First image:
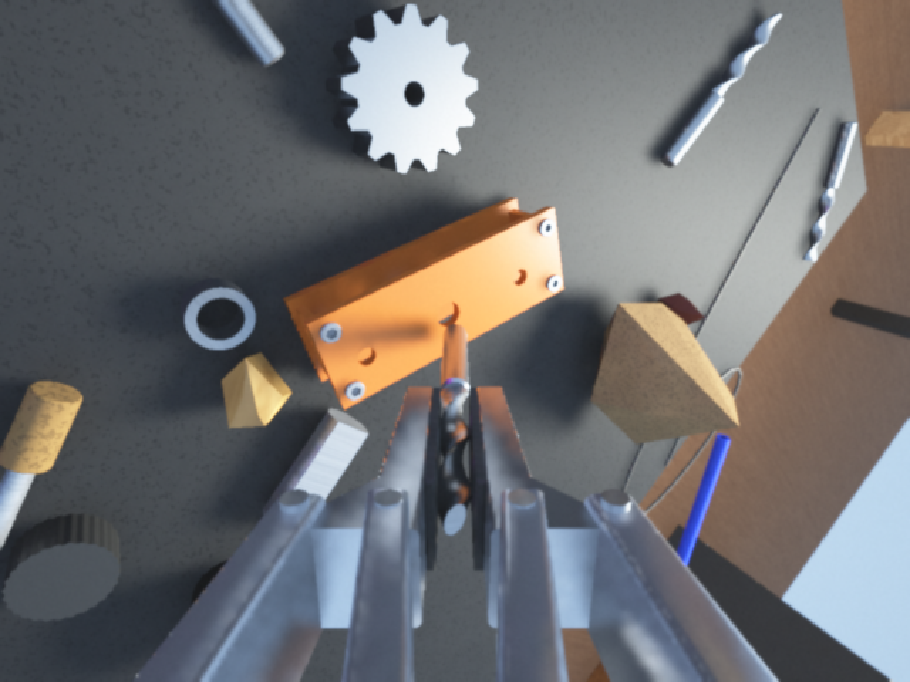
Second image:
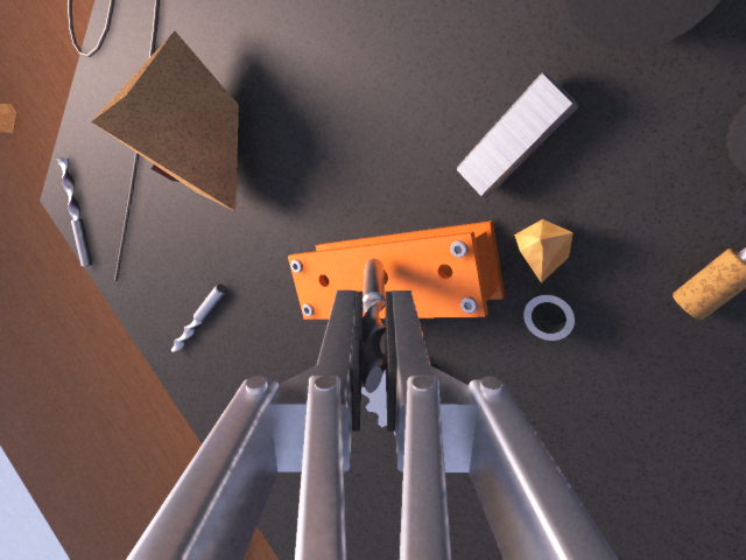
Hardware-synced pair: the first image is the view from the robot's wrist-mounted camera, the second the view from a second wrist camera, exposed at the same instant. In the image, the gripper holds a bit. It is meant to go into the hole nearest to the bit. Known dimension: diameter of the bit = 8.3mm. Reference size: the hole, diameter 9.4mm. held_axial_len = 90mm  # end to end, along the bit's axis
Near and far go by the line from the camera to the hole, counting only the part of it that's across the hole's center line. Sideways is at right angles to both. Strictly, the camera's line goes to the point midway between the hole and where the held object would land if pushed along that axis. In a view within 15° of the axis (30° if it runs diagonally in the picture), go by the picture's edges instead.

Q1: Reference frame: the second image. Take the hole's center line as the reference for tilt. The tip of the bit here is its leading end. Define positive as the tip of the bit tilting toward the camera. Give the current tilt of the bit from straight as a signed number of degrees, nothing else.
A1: -27

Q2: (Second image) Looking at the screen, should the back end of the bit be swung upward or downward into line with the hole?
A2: upward

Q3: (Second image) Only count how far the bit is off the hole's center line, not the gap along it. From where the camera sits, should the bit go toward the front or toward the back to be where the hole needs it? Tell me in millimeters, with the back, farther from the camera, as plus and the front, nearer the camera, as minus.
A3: +3.3 mm

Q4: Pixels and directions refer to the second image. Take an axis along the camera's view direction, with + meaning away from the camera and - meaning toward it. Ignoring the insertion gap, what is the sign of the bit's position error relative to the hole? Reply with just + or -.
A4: -

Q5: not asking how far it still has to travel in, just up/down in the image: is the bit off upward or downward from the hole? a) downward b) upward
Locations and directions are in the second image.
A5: b

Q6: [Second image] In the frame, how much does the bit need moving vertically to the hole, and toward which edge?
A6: 4.9 mm, toward the bottom edge
